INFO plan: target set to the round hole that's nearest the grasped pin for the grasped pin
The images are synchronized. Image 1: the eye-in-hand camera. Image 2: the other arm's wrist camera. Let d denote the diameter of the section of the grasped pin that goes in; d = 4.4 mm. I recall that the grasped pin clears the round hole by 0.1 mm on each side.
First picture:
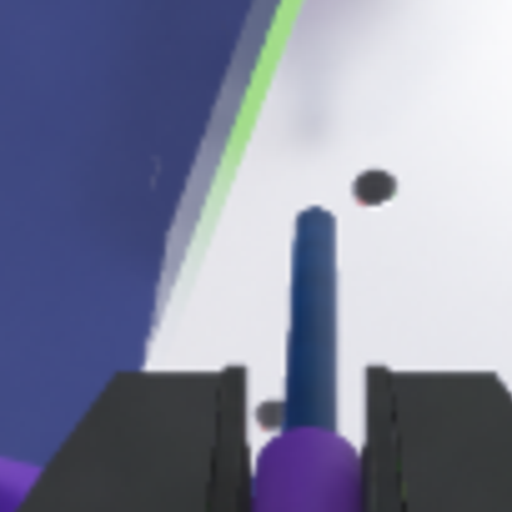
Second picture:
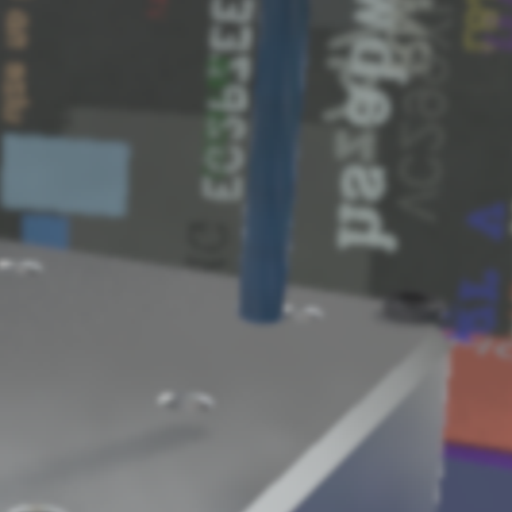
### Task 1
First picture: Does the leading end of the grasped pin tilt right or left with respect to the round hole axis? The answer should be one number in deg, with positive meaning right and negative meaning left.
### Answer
+1.2

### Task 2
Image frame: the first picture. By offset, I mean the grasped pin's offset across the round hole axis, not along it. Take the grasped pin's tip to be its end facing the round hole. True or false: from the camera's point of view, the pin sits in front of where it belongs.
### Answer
True

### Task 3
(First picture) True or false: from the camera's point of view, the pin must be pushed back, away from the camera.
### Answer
True

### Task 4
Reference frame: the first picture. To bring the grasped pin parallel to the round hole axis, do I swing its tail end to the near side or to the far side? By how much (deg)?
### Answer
Far side, 0.1°

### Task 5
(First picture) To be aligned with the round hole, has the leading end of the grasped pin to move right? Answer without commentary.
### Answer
Yes

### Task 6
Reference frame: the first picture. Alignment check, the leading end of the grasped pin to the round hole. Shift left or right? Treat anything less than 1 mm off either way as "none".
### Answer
Right

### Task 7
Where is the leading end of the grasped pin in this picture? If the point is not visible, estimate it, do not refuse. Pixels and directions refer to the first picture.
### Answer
(315, 223)

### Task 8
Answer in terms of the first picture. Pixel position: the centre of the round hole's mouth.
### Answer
(374, 189)

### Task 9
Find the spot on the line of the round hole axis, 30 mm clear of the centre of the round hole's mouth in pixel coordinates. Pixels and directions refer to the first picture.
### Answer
(393, 377)

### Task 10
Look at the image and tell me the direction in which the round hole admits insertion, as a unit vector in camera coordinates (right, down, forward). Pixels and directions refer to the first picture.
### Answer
[0.00, -0.44, 0.90]

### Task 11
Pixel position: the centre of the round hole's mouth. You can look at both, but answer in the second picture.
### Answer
(186, 401)

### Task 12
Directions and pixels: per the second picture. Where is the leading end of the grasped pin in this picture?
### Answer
(260, 319)

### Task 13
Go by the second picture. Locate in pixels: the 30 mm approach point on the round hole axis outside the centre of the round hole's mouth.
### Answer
(203, 88)

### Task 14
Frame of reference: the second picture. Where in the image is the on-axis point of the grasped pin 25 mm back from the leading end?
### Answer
(281, 53)

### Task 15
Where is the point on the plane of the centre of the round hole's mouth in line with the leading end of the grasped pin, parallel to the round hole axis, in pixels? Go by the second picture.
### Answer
(254, 411)

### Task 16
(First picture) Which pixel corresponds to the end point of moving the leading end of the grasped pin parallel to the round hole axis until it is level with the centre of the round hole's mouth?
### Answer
(314, 176)

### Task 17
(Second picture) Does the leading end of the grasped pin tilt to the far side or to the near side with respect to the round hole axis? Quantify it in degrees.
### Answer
0.0°

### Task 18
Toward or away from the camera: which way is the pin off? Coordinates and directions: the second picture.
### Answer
Toward the camera

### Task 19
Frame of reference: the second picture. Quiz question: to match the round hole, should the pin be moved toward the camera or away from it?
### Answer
Away from it
